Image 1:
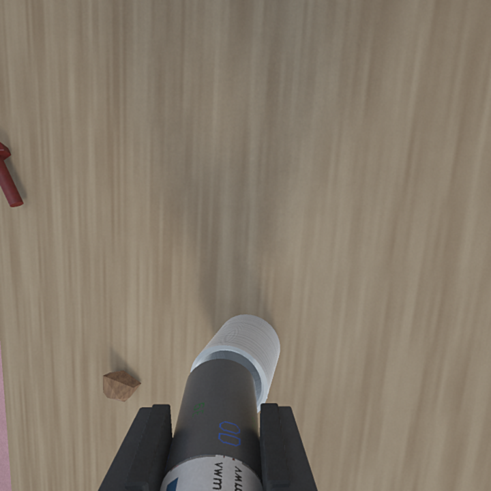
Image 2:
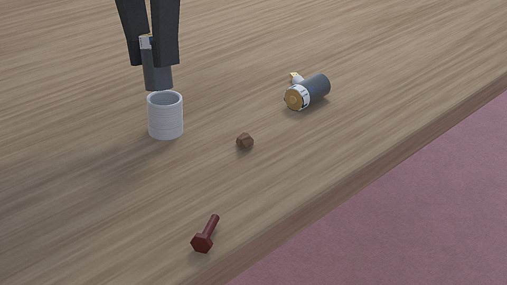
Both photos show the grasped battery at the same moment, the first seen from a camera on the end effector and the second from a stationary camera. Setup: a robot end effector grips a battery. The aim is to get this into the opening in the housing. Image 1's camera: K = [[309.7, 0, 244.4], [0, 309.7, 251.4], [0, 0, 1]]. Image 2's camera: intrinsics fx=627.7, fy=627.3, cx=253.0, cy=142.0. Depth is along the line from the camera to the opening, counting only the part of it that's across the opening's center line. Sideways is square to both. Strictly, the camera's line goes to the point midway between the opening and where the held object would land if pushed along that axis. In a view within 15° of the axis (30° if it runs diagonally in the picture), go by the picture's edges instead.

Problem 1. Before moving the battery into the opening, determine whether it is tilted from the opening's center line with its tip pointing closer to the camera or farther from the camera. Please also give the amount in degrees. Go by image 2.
Closer, 16 degrees
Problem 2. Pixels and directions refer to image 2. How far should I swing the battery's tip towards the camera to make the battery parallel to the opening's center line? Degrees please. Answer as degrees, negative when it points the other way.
-16
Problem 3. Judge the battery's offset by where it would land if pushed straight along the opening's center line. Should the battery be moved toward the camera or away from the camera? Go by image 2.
away from the camera
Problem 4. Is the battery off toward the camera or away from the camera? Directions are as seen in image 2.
toward the camera
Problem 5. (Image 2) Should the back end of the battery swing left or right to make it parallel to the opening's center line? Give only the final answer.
Right
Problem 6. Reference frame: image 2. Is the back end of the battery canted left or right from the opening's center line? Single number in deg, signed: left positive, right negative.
+4
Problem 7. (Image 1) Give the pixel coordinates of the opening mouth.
[227, 383]
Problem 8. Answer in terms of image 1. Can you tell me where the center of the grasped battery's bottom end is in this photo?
[220, 388]
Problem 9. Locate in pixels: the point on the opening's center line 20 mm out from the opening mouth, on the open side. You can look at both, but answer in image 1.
[210, 415]
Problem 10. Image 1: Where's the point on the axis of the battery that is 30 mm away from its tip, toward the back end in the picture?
[214, 463]
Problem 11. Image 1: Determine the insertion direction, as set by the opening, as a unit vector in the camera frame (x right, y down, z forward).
[0.24, -0.15, 0.96]
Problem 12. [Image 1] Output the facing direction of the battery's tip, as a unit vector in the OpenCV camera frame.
[-0.02, -0.28, 0.96]
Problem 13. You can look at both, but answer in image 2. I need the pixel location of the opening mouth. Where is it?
[164, 97]
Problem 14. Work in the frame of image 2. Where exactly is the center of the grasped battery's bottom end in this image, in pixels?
[159, 88]
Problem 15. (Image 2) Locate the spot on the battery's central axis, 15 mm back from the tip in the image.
[157, 72]
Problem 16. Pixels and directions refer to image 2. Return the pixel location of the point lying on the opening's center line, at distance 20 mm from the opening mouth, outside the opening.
[163, 78]
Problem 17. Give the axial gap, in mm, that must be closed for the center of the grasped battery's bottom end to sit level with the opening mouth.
11.1 mm
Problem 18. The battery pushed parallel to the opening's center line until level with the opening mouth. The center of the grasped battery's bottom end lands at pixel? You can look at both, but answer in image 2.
[160, 99]
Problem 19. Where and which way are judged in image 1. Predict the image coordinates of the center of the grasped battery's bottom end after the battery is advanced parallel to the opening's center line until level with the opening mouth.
[229, 372]
